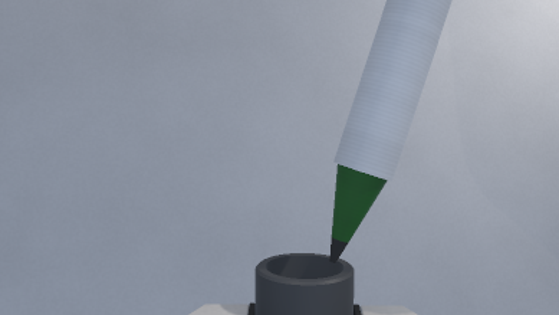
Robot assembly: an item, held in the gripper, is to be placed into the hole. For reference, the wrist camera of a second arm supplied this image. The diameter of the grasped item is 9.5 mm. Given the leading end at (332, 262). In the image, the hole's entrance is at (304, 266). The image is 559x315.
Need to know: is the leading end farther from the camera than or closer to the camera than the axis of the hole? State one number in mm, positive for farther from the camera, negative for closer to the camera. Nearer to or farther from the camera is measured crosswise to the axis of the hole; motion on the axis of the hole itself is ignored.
-2.0

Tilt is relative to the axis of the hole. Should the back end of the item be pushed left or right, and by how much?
Left, 17°

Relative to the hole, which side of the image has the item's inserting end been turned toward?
Left

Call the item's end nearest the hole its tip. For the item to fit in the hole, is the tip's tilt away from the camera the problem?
No

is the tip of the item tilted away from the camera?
no

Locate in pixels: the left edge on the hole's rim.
(265, 265)

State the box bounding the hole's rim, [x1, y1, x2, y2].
[265, 255, 344, 279]

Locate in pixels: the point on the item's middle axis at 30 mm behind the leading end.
(393, 77)

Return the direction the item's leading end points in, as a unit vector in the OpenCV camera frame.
[-0.31, 0.95, 0.03]

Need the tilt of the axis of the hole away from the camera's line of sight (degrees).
73°

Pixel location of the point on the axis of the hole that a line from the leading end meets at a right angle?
(304, 257)

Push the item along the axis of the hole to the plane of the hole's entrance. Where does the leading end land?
(332, 270)
